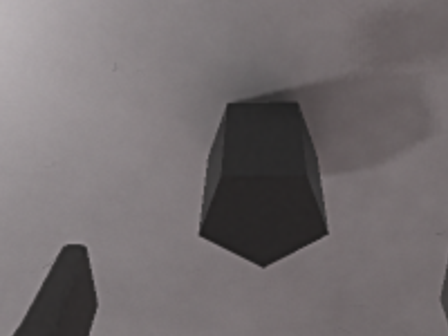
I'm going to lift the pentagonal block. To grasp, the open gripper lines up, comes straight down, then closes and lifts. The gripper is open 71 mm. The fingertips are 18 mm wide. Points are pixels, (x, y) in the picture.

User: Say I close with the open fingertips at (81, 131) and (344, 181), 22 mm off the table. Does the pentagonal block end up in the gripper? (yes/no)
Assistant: yes
